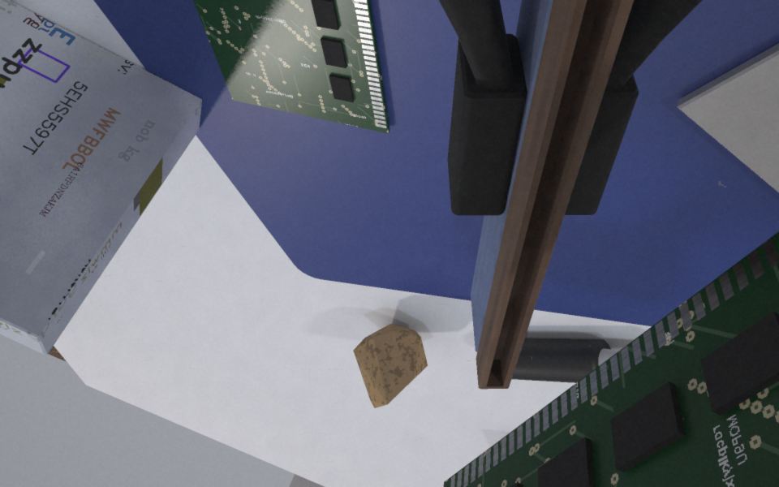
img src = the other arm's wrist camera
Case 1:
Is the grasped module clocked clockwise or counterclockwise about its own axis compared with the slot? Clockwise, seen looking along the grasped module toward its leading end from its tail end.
clockwise

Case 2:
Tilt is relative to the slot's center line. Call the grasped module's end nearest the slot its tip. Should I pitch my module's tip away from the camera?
No.

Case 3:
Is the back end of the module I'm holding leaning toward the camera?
Yes.

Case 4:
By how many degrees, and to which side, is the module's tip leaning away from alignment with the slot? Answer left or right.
4 degrees, right

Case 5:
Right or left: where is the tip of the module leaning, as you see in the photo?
right

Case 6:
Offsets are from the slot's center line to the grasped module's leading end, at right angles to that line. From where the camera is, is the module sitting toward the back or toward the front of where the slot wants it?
front

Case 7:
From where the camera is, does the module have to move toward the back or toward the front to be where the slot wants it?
back

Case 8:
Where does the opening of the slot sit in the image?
(534, 246)

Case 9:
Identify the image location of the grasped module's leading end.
(654, 329)

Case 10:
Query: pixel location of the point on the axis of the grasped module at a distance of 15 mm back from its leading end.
(673, 435)

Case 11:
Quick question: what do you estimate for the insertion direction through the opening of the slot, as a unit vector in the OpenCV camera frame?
[-0.01, -0.81, 0.58]

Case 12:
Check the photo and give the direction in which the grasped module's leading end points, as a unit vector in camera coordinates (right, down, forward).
[0.13, -0.67, 0.73]

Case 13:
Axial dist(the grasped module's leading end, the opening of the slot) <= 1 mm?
no

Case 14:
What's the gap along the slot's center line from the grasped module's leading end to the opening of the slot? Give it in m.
0.0174 m

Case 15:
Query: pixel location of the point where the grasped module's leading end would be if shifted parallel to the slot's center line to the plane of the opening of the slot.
(626, 216)

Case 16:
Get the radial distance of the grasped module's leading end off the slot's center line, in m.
0.0133 m
